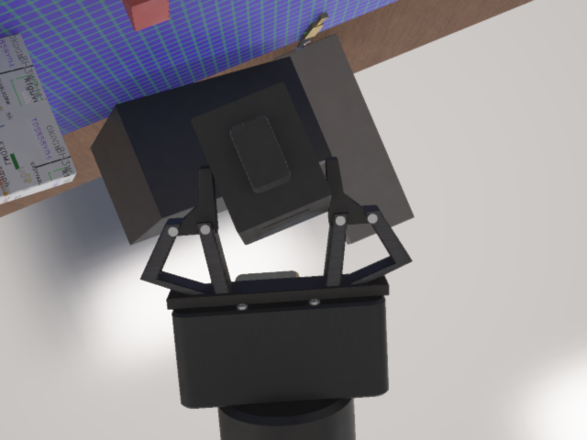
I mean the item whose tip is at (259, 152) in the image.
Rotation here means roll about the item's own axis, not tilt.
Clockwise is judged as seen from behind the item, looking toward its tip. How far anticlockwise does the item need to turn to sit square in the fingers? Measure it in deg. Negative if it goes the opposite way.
+19
